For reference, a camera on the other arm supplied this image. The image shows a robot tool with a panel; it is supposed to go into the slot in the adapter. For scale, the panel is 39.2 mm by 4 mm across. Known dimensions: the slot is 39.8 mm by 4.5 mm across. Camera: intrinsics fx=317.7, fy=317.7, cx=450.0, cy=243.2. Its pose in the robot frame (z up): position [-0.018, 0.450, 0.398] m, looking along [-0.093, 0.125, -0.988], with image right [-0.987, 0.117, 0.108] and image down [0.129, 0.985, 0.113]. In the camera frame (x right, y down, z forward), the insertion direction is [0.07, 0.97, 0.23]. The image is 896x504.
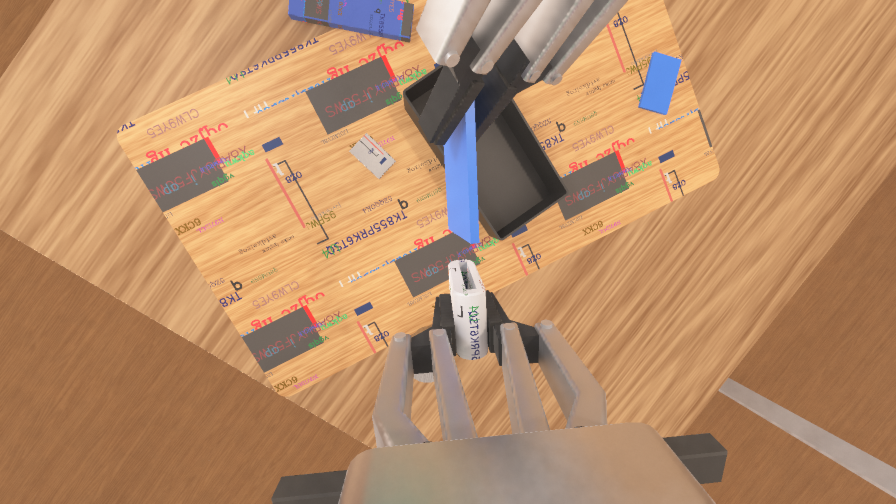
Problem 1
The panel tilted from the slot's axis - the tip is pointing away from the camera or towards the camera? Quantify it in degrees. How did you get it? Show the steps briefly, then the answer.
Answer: If it were straight, the panel would be seen about 78° from end-on
It's seen about 78° from end-on
Its tail end leans 78 - 78 = 0°
=> 0°
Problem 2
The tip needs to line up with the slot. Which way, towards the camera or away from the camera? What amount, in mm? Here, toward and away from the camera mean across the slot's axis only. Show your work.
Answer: Tip at (462, 235), slot at (466, 273)
Gap along the axis ≈ 17.2 mm
Pushed straight in, it lands at (464, 268)
Its miss has a component of 5.2 px away from the camera
Scale that way ≈ 0.65 px/mm
Offset = 5.2 / 0.65 = 8.0 mm
=> towards, 8.0 mm
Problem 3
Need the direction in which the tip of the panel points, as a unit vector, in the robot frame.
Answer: [0.05, 0.99, -0.11]
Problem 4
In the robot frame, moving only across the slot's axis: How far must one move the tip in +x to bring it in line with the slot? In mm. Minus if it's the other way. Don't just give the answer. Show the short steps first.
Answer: Move right ≈ 1.0 mm, along [-0.99, 0.05, 0.14]
Move away from the camera ≈ -7.9 mm, along [-0.15, -0.11, -0.98]
x: 1.0 × -0.99 + -7.9 × -0.15 = 0.2 mm
=> 0.2
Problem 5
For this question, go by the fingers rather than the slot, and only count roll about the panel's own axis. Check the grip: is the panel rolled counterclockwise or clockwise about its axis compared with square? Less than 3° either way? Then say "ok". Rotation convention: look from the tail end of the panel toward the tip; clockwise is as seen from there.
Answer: clockwise
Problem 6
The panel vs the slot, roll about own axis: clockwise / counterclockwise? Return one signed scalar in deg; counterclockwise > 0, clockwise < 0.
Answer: 11
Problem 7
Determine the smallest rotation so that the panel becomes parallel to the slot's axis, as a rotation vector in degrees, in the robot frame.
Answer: [0, 0, 1]
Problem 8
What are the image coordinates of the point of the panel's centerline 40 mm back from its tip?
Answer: (458, 150)
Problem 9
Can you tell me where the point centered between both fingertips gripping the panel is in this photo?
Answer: (448, 132)
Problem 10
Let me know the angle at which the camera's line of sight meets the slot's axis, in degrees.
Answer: 71°
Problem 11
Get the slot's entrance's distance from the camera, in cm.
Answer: 15.3 cm
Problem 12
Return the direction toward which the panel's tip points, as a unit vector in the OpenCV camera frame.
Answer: [0.05, 0.97, 0.22]
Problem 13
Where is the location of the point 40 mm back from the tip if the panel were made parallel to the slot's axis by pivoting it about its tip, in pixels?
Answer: (457, 150)
